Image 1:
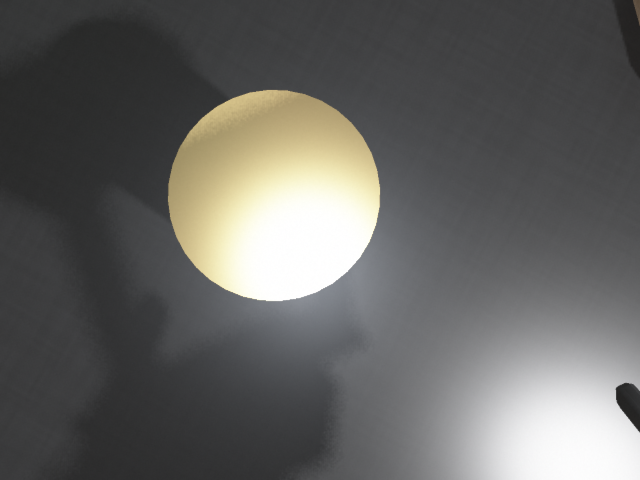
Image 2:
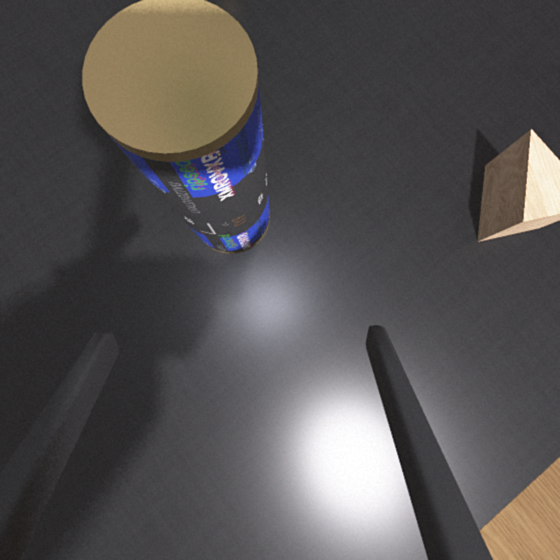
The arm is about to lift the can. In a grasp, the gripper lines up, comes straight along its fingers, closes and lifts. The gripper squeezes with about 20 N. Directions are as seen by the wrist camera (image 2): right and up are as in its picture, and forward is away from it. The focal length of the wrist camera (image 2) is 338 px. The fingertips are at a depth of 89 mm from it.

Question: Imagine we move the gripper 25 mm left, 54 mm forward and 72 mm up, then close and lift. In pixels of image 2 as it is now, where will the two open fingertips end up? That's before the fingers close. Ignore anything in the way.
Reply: (119, 146) and (276, 143)

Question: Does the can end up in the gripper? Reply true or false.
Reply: true

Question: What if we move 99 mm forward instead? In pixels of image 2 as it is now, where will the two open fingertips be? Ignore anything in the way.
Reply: (202, 308) and (321, 306)

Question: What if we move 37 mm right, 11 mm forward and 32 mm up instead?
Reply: (259, 226) and (482, 221)

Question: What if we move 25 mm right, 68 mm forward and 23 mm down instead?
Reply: (240, 362) and (382, 359)

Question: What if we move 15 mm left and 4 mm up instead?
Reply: (58, 326) and (309, 320)

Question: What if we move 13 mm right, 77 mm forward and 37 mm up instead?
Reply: (218, 237) and (353, 234)

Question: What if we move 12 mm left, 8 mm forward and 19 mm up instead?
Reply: (89, 269) and (319, 264)

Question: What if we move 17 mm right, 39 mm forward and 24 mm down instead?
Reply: (211, 385) and (385, 381)
